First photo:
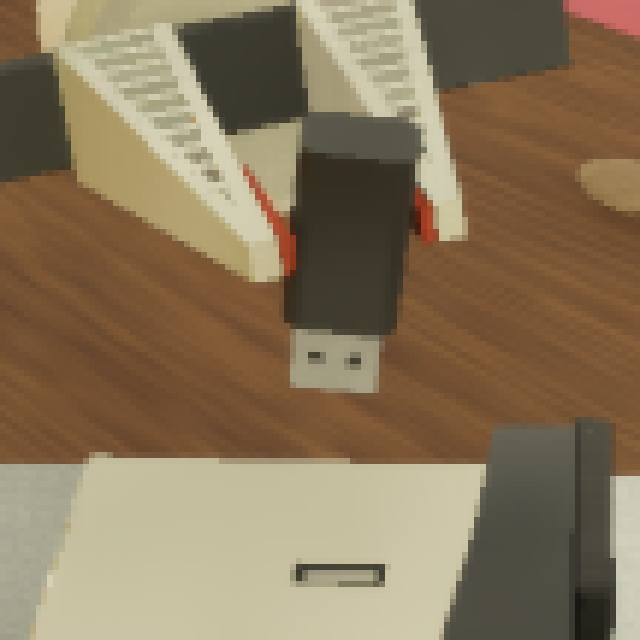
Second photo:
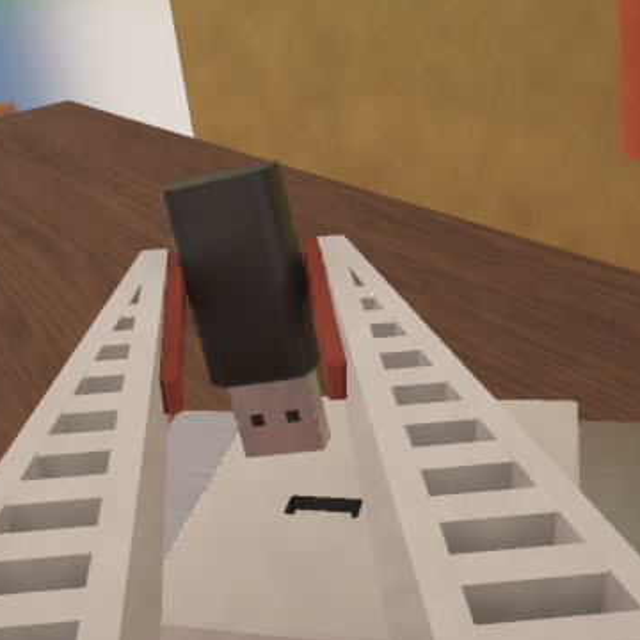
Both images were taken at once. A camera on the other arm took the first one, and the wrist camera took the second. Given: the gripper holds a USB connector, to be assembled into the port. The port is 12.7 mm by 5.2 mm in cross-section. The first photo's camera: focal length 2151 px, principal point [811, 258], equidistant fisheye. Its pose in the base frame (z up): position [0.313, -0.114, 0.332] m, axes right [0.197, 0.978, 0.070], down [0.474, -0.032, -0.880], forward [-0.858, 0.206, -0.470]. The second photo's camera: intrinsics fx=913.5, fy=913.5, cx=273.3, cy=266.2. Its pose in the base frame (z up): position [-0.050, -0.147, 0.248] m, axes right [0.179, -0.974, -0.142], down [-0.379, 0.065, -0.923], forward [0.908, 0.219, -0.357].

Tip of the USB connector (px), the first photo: [333, 381]
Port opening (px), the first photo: [339, 574]
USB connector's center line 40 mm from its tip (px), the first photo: [360, 137]
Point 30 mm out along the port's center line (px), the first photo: [329, 389]
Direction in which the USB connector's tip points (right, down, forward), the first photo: [-0.21, 0.81, 0.55]
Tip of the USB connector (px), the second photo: [288, 448]
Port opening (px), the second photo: [323, 506]
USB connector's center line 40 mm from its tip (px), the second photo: [219, 177]
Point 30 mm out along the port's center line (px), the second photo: [299, 346]
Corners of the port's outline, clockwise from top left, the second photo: [291, 495], [363, 499], [357, 518], [283, 513]
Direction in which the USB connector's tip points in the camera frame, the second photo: [0.24, 0.95, 0.21]
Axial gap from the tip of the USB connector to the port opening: 21.7 mm
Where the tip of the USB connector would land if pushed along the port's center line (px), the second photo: [308, 569]
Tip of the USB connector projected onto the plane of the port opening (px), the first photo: [340, 509]

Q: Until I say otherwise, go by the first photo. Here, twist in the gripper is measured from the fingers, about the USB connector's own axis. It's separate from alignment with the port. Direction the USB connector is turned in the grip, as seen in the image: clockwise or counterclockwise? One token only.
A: clockwise

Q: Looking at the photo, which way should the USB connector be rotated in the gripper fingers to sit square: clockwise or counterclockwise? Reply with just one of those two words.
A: counterclockwise

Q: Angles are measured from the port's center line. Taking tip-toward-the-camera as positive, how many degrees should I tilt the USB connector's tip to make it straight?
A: 8 degrees

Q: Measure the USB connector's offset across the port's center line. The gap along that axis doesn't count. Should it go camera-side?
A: Yes.

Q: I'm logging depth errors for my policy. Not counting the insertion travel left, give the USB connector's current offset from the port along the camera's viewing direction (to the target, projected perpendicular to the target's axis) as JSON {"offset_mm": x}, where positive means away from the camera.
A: {"offset_mm": 15.5}

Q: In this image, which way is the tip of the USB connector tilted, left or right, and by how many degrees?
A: Left, 7 degrees

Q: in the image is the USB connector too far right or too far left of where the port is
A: too far right

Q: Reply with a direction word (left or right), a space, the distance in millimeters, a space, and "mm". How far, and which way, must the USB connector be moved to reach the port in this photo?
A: left 0.6 mm
